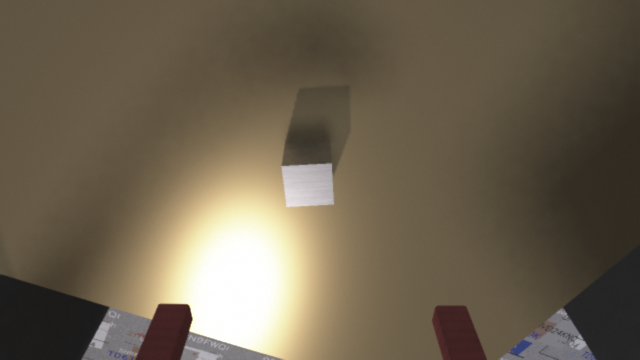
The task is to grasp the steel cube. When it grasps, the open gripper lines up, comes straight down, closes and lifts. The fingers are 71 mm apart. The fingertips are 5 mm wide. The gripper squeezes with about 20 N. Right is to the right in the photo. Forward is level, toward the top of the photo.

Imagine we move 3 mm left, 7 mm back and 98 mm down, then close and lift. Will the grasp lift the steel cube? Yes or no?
Yes
